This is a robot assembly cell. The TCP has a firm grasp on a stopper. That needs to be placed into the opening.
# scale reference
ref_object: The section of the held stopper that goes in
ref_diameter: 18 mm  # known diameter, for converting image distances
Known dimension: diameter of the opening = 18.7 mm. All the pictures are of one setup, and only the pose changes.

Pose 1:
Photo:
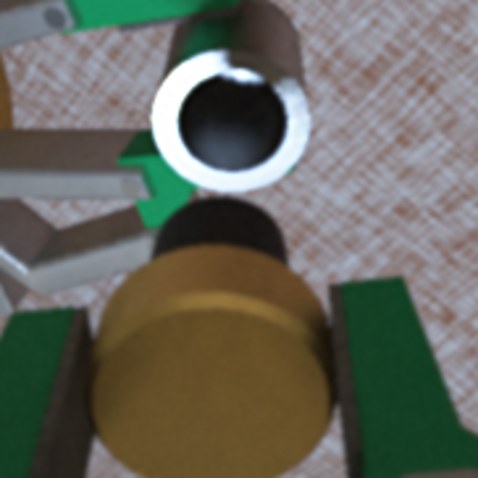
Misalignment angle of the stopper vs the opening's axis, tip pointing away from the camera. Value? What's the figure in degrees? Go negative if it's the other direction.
0
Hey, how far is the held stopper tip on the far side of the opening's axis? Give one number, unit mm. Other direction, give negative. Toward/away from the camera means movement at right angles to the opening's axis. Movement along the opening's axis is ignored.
-2
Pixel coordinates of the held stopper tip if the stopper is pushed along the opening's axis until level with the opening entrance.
(229, 110)
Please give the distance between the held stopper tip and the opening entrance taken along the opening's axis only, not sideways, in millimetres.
42

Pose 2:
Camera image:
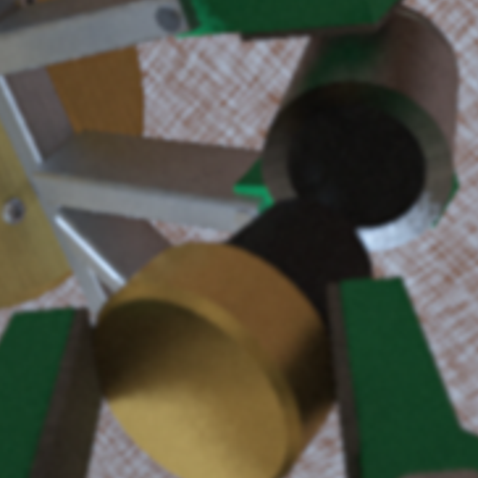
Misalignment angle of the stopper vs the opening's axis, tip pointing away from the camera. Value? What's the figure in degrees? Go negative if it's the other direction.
-5
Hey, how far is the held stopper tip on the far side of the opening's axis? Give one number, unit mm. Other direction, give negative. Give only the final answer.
6
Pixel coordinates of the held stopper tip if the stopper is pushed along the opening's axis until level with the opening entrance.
(328, 201)
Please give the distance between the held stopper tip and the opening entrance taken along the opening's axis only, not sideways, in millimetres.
14

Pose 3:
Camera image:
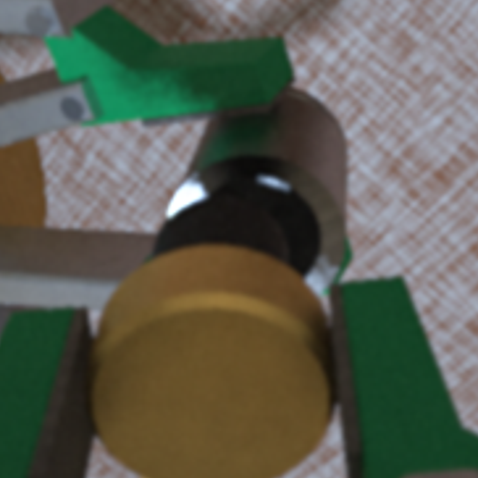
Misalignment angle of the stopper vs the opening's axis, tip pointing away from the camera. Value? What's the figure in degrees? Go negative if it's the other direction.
-4
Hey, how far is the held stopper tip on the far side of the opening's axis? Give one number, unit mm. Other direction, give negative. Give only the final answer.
-5
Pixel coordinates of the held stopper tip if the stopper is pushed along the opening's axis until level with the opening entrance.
(236, 197)
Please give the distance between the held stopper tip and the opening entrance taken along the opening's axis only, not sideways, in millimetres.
16

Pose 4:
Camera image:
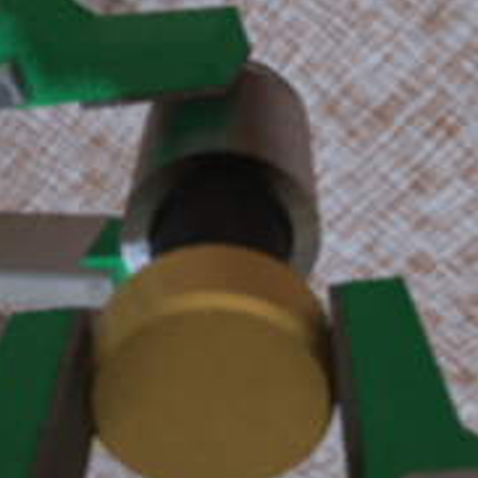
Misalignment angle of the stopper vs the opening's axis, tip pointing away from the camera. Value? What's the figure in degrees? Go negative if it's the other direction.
0
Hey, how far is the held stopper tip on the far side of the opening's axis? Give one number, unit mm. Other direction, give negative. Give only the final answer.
0
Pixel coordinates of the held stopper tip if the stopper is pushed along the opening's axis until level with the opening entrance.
(221, 239)
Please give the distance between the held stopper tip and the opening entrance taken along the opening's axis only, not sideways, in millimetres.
3

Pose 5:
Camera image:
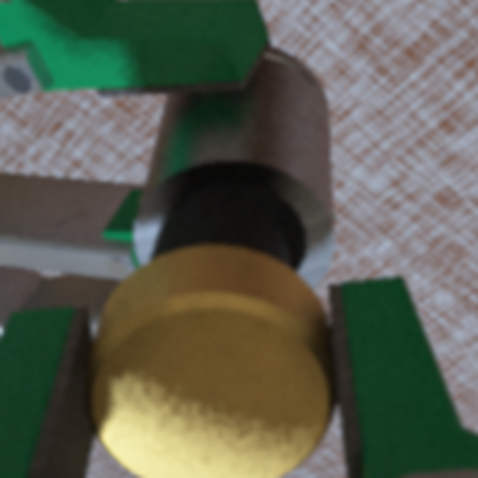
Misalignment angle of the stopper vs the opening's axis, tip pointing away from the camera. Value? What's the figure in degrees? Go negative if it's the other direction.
7
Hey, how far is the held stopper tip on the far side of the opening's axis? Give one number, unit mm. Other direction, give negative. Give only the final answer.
-1
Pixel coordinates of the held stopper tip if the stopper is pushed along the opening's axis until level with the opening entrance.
(222, 236)
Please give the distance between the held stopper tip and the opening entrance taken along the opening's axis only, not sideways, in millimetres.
3

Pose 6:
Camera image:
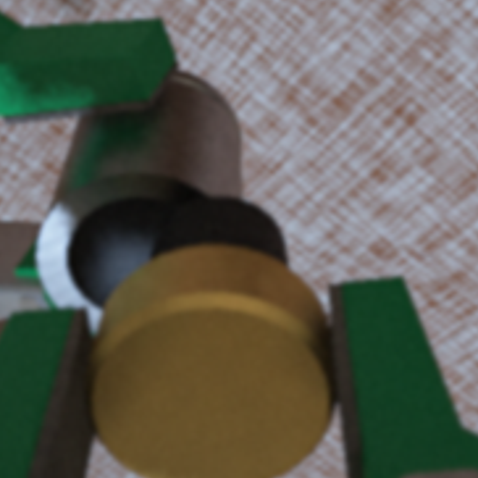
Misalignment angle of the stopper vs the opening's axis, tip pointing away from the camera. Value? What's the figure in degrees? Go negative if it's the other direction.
2
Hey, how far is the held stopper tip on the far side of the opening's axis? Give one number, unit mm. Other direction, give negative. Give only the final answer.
-3
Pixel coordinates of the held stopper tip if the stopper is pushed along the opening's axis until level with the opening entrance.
(220, 246)
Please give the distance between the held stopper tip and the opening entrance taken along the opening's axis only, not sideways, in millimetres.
1

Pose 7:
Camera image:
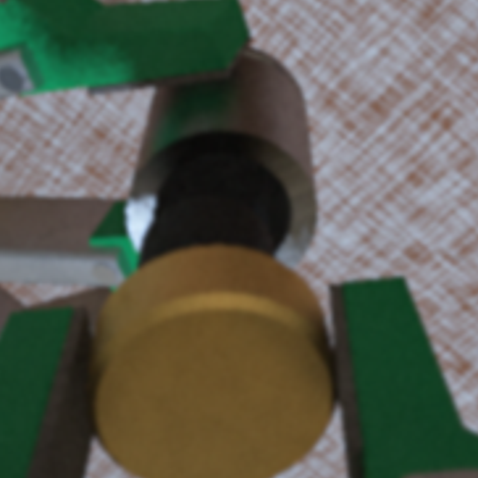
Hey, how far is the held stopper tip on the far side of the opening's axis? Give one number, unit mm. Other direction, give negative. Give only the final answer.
-1
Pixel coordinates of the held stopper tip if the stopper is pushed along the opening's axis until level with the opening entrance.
(209, 211)
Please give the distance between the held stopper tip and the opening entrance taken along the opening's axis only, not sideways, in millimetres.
10
